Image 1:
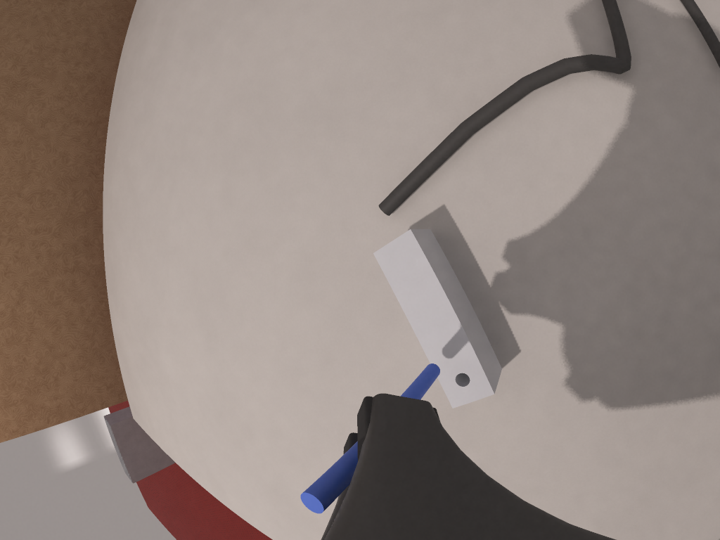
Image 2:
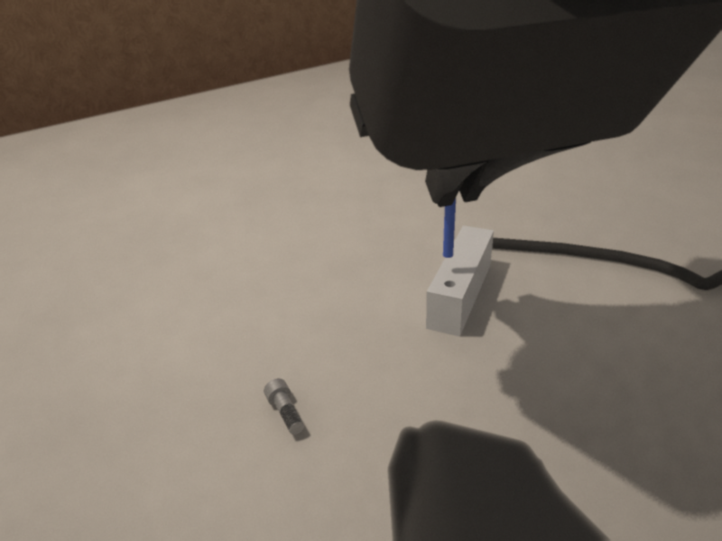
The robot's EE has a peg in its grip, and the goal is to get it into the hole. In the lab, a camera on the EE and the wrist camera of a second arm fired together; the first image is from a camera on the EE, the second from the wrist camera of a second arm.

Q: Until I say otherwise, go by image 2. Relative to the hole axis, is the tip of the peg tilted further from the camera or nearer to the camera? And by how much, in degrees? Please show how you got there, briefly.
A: Tip at [448, 255]
20 mm back along its center line: [449, 215]
If it were straight, that would be at [449, 215]
The difference has a component of 0.1 px nearer to the camera
At about 1.16 px/mm, that's 0.1 / 1.16 = 0.1 mm
Its rear end leans asin(0.1 / 20) = 0° that way
Answer: 0°

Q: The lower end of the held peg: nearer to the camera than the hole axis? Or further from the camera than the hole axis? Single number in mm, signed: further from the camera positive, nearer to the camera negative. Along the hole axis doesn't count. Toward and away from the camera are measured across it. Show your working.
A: Image 2: tip at [448, 255], hole at [449, 283]
Image 1: tip at [433, 370], hole at [462, 380]
Let g be the gap along the axis, d the offset away from image 2's camera, and s the offset to the right in image 2
s ≈ -1.3 mm
In image 2 it looks 12.6 mm out along the axis: 0.81 g + 0.59 d = 12.6
In image 1 it looks -9.3 mm across the axis (right is positive): -0.92 d + 0.4 s = -9.3
Solving: g = 8.6 mm, d = 9.5 mm
Answer: 9.5

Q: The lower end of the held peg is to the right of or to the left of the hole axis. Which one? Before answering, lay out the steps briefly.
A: Tip at [448, 255], hole at [449, 283]
Gap along the axis ≈ 8.6 mm
Pushed straight in, it lands at [447, 271]
Its miss has a component of 3.0 px to the left
Scale that way ≈ 2.3 px/mm
Offset = 3.0 / 2.3 = 1.3 mm
Answer: Left
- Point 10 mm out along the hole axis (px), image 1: [454, 393]
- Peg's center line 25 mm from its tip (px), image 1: [400, 410]
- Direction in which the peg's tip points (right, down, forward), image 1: [0.51, -0.12, 0.85]
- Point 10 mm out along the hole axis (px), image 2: [450, 264]
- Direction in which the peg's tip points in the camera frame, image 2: [0.05, 0.82, 0.57]
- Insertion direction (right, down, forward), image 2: [0.05, 0.82, 0.57]
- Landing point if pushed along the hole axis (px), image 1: [441, 360]
